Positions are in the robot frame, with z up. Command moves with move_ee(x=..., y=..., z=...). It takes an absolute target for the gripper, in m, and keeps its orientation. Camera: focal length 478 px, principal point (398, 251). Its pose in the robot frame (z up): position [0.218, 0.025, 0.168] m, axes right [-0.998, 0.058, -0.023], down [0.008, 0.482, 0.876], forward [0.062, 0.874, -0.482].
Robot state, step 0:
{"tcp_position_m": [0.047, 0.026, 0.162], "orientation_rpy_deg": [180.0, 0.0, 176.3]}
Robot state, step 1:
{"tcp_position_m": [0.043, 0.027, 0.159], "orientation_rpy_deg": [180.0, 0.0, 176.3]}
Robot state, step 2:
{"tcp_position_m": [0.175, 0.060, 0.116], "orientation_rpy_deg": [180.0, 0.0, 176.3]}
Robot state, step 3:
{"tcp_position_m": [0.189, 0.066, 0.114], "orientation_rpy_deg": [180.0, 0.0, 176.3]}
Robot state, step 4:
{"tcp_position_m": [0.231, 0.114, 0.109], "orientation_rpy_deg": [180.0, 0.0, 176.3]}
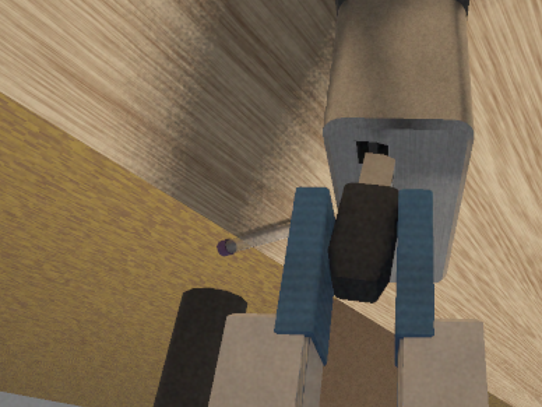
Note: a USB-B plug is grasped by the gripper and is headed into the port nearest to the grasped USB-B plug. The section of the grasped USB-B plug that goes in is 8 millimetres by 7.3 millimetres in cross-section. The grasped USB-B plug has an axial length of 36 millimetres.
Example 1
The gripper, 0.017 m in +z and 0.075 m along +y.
move_ee(x=0.231, y=0.189, z=0.126)
